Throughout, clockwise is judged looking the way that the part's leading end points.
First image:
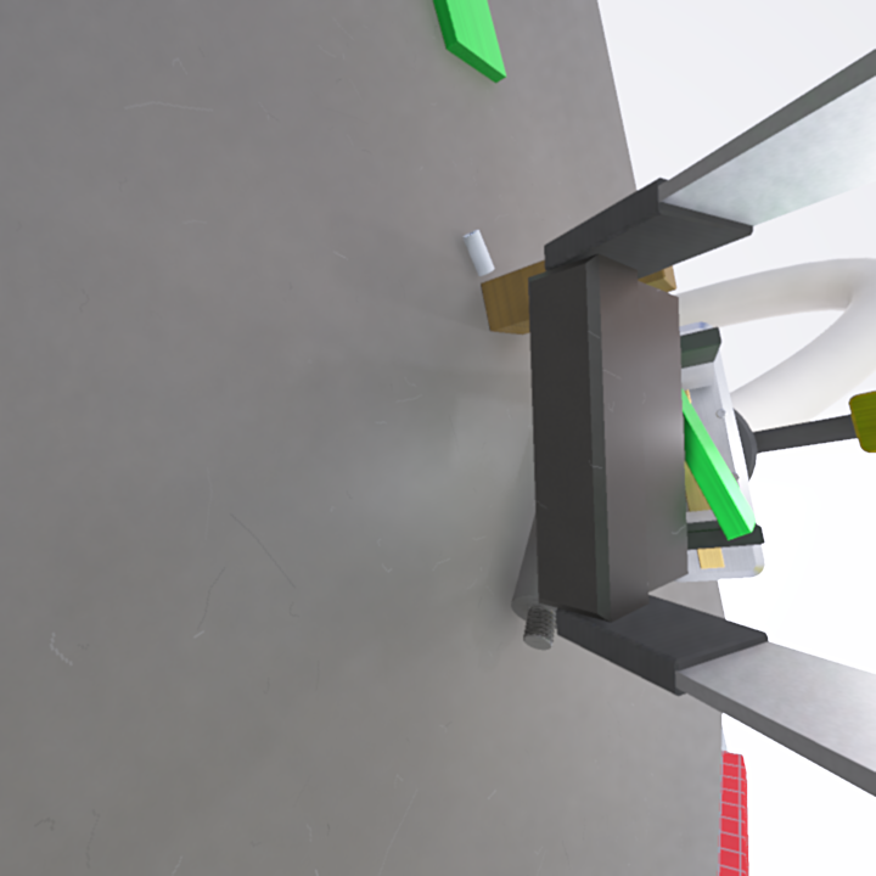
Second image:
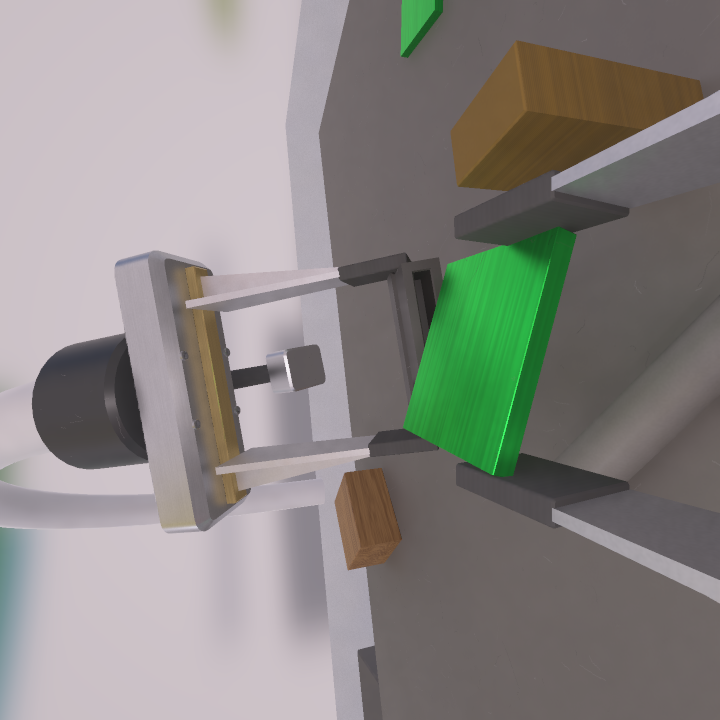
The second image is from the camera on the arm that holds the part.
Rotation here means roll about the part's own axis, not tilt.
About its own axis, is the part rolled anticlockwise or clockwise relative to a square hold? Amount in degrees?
16 degrees clockwise
